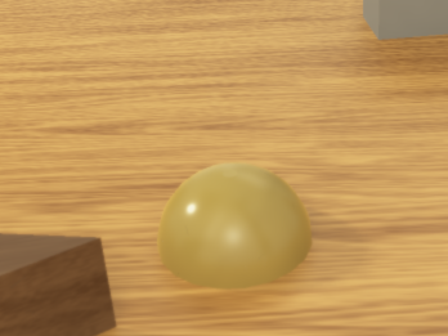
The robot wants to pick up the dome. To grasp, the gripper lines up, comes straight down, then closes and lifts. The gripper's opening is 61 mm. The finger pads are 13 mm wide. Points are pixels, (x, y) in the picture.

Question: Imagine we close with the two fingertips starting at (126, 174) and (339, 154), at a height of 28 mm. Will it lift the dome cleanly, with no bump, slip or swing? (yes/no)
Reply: no
